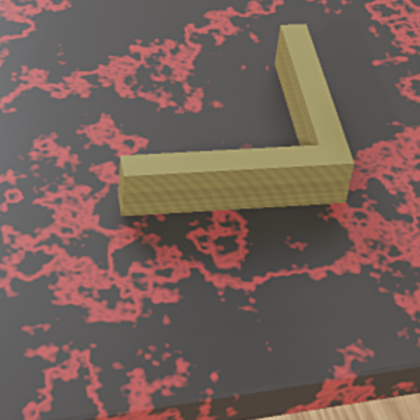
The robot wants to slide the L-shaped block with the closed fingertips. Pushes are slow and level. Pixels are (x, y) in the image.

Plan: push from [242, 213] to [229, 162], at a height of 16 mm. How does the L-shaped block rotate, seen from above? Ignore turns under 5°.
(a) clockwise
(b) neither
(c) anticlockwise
a
